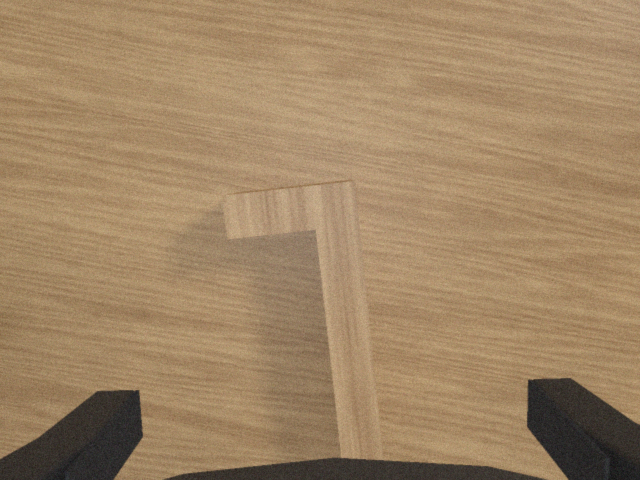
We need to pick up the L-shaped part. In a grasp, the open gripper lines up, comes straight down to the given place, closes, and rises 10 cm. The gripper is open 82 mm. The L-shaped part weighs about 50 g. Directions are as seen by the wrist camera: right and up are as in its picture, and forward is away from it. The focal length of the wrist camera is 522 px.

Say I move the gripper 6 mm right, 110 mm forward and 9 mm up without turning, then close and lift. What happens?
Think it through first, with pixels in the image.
Open fingertips: (244, 307) and (438, 301)
Their height above the table: 12 mm
Way in: clear.
The fingers overlap it by 22 mm from their tips.
Width at the pads: 16 mm
Once gripped, the pads press on it head-on.
Weight: about 50 g
Center of mass: (331, 300), 6 mm horizontally from the middle of where it's gripped
The pads can hold that.
Answer: It's held firmly, and lifts cleanly.

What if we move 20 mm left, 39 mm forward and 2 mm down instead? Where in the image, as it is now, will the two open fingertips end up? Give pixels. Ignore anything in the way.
(118, 376) and (403, 368)

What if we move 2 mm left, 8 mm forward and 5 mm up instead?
(145, 379) and (504, 369)
